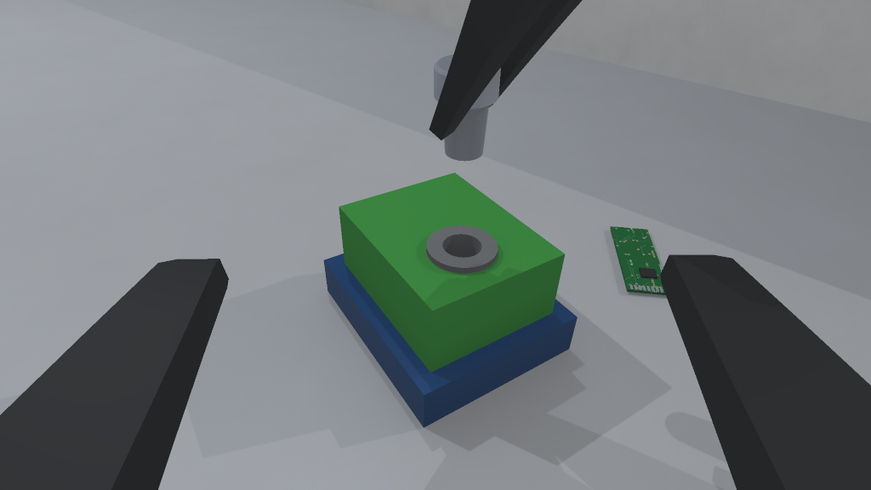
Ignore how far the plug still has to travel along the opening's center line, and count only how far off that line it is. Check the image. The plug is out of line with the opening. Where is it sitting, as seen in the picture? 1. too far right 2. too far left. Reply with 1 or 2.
2
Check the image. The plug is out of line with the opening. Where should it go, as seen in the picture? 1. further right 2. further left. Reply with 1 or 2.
1
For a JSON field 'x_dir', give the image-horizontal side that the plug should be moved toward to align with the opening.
right
